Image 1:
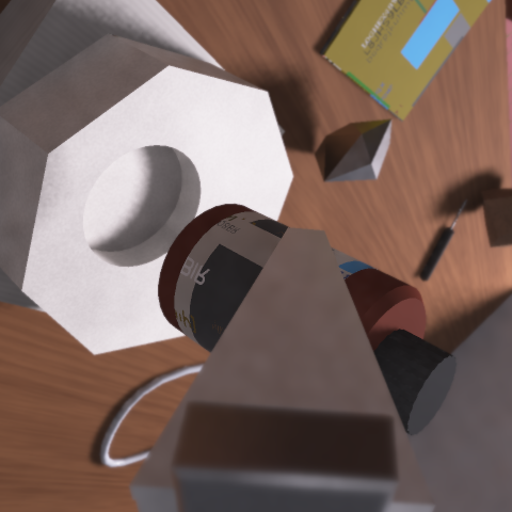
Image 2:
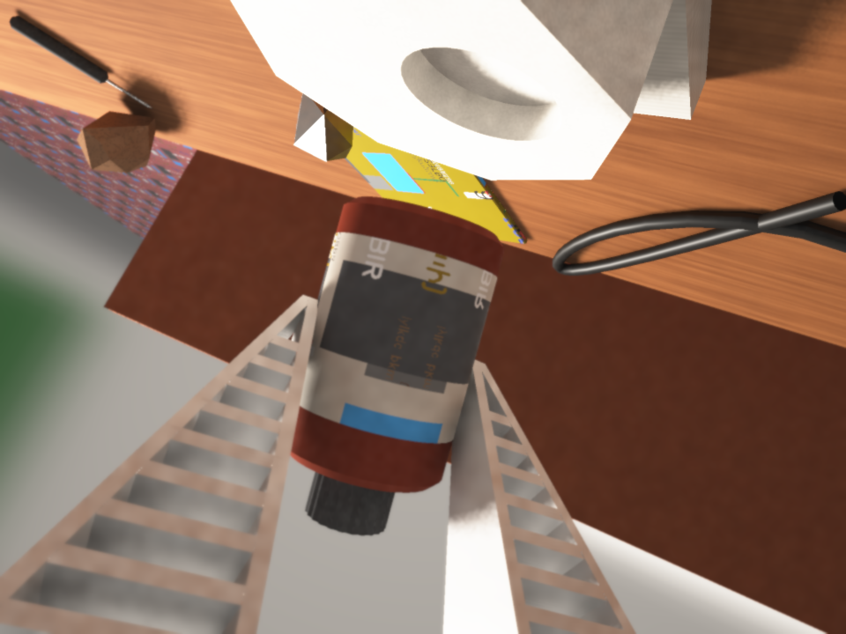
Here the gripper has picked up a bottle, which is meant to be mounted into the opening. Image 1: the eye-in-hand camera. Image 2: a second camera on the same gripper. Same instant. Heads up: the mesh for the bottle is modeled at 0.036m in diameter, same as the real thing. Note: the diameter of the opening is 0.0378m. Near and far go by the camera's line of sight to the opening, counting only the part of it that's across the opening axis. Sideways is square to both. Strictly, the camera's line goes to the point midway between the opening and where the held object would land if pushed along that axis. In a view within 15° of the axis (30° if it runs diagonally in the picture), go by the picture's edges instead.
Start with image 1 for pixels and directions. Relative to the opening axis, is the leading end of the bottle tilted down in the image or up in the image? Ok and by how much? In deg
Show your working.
Leading end at (211, 267)
50 mm back along its center line: (365, 356)
If it were straight, that would be at (356, 378)
The difference has a component of 22.4 px up in the image
At about 4.64 px/mm, that's 22.4 / 4.64 = 4.8 mm
Its back end leans asin(4.8 / 50) = 6° that way, so its leading end points down in the image
=> Down, 6°

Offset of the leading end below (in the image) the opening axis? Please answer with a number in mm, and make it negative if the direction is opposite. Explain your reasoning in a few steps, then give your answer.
Leading end at (211, 267), opening at (146, 208)
Gap along the axis ≈ 30.3 mm
Pushed straight in, it lands at (144, 215)
Its miss has a component of 6.6 px down in the image
Scale that way ≈ 3.54 px/mm
Offset = 6.6 / 3.54 = 1.9 mm
=> 1.9

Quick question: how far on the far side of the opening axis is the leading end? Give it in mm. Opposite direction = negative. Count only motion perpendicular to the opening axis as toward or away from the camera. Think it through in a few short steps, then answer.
Image 1: leading end at (211, 267), opening at (146, 208)
Image 2: leading end at (426, 220), opening at (479, 99)
Let g be the gap along the axis, d the offset away from image 1's camera, and s the offset downward in image 1
s ≈ 1.9 mm
In image 1 it looks 21.5 mm out along the axis: 0.69 g + 0.73 d - 0.01 s = 21.5
In image 2 it looks -1.7 mm across the axis (right is positive): -0.93 d - 0.38 s = -1.7
Solving: g = 30.1 mm, d = 1.1 mm
=> 1.1

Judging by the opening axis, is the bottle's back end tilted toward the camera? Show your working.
If it were straight, the bottle would be seen about 52° from end-on
It's seen about 48° from end-on
Its back end leans 52 - 48 = 4° toward the camera, so its leading end points away from the camera
=> Yes
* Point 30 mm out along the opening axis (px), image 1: (213, 259)
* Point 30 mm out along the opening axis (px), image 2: (433, 223)
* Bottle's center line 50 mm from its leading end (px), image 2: (366, 442)
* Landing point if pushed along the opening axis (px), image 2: (473, 93)

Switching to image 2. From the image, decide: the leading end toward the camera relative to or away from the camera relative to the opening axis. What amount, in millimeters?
Toward, 1.3 mm
